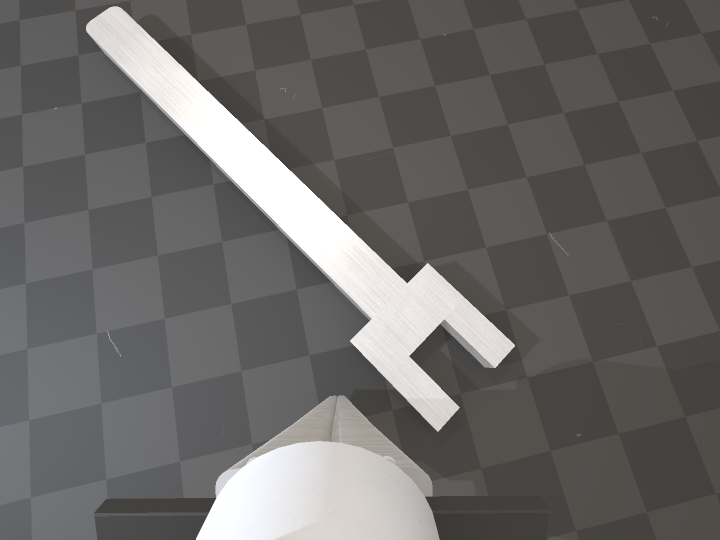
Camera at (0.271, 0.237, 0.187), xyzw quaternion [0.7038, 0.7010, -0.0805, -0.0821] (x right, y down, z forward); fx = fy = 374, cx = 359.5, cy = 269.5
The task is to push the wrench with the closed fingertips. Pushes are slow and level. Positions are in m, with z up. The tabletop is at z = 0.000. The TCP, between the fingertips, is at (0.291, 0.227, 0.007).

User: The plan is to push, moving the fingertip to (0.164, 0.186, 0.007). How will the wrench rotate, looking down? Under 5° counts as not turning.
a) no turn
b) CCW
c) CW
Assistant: a

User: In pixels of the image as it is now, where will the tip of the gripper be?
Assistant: (263, 152)
